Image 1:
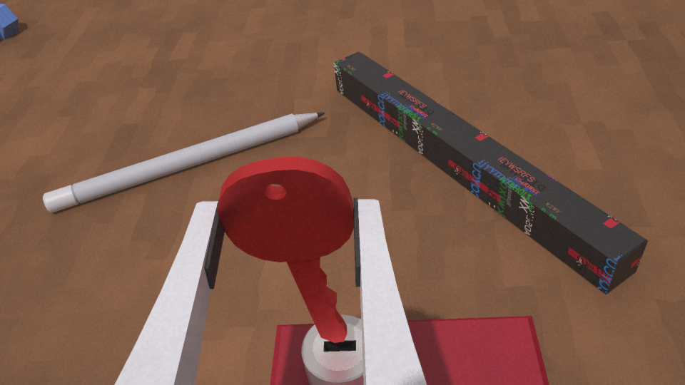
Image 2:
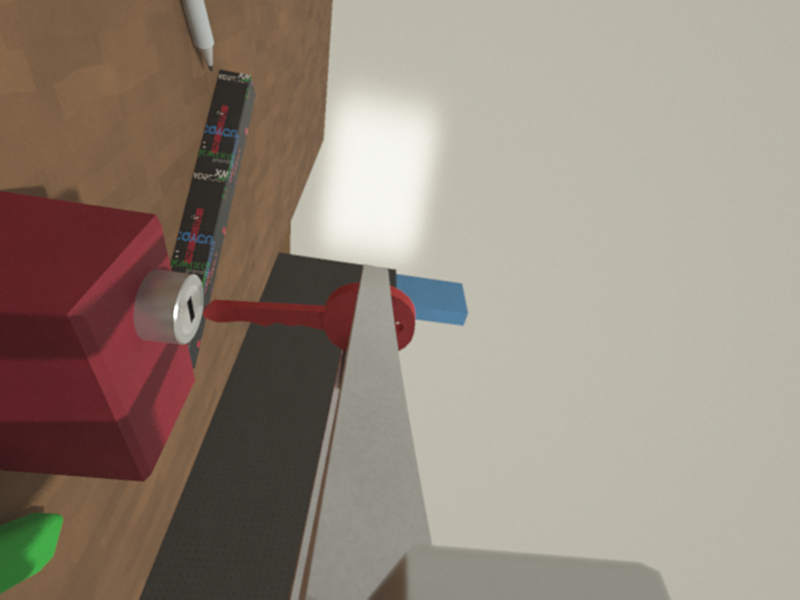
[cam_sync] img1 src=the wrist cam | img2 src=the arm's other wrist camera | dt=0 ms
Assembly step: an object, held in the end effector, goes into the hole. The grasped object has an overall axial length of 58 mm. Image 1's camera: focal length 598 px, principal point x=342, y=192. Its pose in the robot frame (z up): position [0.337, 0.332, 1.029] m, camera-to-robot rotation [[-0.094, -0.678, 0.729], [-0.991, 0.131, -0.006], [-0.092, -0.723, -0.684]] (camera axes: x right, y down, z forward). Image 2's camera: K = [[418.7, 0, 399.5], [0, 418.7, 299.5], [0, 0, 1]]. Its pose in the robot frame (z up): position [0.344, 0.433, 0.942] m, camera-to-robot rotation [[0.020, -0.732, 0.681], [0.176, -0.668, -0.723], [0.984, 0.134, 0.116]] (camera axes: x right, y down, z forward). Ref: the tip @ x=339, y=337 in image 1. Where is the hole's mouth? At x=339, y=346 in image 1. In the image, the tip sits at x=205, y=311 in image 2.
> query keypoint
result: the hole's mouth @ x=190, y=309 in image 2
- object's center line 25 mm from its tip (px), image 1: x=313, y=277
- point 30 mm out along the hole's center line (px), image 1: x=326, y=269
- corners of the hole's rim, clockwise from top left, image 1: x=323, y=341, x=356, y=340, x=356, y=350, x=323, y=351
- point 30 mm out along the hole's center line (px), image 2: x=300, y=323
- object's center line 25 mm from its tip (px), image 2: x=295, y=317
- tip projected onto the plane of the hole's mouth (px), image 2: x=190, y=310
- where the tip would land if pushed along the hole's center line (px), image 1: x=340, y=346

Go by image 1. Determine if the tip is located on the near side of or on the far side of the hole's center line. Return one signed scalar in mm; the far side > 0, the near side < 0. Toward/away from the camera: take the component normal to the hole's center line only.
0.0

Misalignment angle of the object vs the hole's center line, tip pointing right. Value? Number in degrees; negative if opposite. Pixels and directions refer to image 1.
7

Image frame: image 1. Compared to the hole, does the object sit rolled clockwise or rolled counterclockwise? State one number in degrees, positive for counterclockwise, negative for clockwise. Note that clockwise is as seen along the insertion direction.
2

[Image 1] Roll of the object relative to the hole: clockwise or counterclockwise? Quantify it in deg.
counterclockwise, 2 degrees

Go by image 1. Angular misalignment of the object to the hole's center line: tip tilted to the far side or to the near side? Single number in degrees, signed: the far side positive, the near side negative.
0
